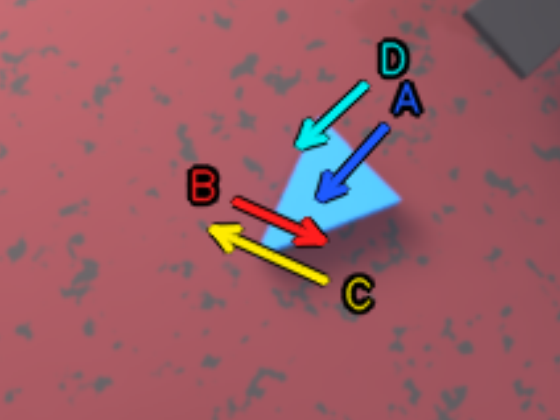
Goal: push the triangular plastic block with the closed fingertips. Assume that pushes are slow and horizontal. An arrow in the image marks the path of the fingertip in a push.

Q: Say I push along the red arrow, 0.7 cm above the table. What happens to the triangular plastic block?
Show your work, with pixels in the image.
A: The push goes from [236, 201] to [321, 240].
In the image, it goes mostly right.
The center of mass is at [325, 192].
The push's line passes below the center of mass.
Pushing right, below the center of mass, turns it counterclockwise.
Answer: It slides, and turns counterclockwise by about 55° (seen from above).
